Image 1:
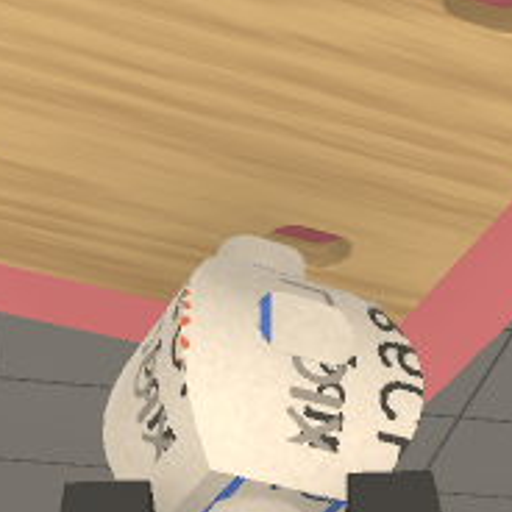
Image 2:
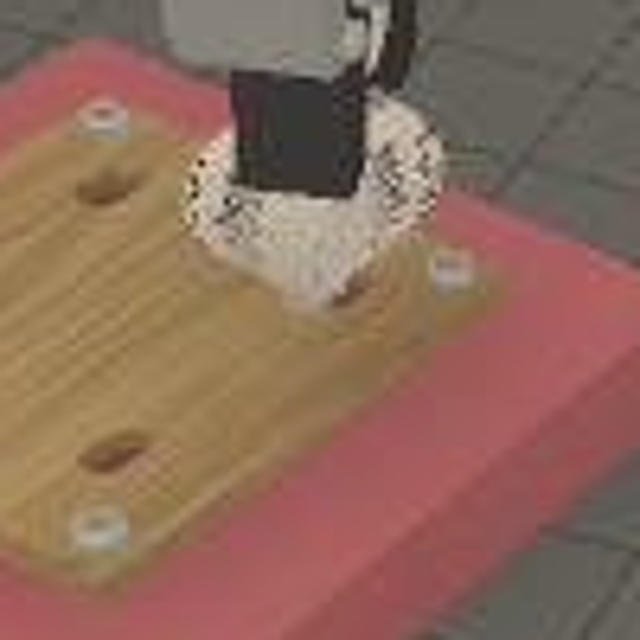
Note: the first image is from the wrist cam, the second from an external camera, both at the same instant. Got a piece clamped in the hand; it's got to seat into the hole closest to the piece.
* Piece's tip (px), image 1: [261, 255]
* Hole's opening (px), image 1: [308, 248]
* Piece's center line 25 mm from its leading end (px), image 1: [258, 475]
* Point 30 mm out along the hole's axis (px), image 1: [325, 510]
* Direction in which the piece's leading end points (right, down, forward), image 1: [0.02, -0.82, 0.57]
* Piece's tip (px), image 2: [314, 293]
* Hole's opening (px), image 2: [340, 287]
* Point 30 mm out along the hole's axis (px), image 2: [345, 92]
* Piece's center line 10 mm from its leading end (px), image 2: [315, 231]
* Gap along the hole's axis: 2.3 mm
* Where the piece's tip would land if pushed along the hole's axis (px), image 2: [313, 307]
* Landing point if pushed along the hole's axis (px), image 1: [261, 237]
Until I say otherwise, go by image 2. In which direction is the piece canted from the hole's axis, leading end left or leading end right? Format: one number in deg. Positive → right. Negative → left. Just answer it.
0
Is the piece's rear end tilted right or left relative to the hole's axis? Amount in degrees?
0 degrees
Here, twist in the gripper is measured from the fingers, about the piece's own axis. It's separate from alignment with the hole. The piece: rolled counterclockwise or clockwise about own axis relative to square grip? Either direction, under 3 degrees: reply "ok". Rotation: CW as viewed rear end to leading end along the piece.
Clockwise
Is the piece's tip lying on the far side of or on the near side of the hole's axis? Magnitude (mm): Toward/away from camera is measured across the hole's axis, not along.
Near side, 4.2 mm
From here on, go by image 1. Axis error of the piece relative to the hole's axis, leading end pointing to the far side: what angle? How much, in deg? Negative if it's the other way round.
0
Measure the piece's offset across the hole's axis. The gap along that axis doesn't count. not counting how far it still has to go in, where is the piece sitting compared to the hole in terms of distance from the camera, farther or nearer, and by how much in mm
nearer, 2.2 mm
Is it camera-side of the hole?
Yes.
